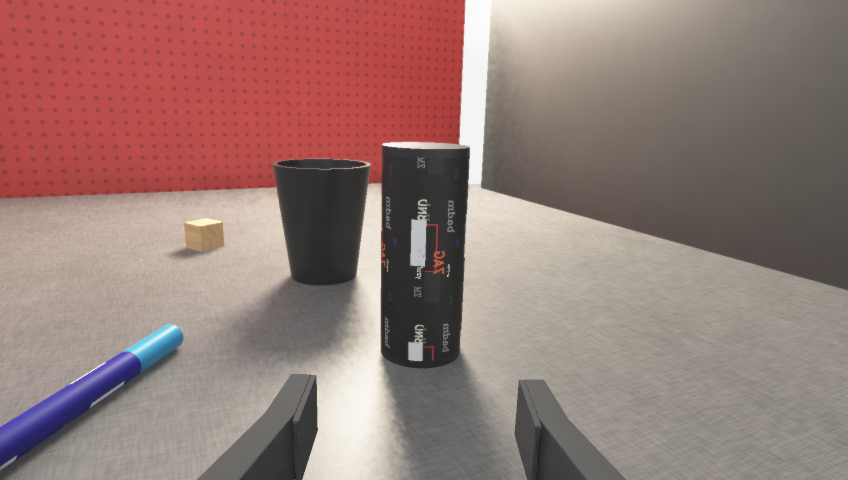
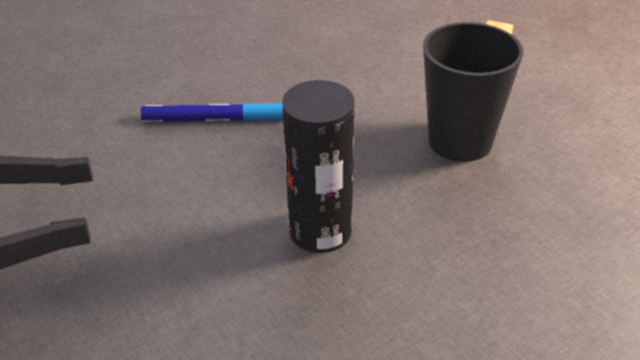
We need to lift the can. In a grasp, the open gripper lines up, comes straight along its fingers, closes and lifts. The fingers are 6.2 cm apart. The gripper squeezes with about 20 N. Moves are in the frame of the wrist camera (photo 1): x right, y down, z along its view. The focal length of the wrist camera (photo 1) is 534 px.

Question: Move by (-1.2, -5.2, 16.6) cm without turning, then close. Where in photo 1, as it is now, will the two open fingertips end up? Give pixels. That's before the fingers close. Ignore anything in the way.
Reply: (352, 237) and (451, 240)

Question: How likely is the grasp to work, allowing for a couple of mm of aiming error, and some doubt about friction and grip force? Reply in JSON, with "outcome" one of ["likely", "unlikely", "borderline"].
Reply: {"outcome": "unlikely"}
